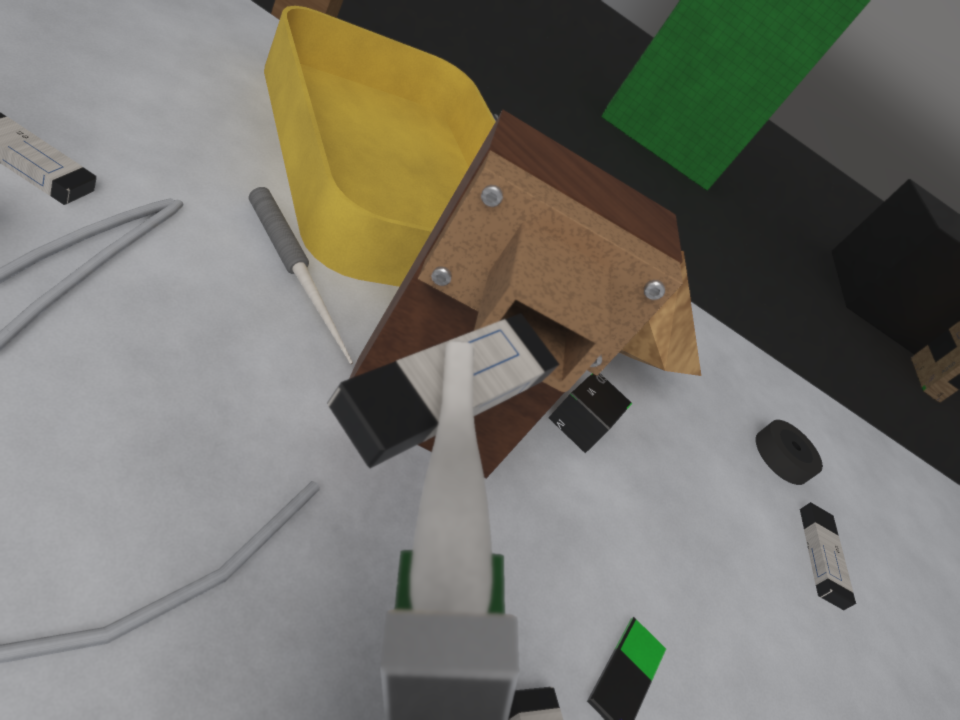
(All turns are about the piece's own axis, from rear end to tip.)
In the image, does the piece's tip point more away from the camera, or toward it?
Away

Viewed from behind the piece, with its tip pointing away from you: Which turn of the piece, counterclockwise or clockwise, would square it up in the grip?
Counterclockwise

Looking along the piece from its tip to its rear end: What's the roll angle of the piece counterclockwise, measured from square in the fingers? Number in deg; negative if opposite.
+23
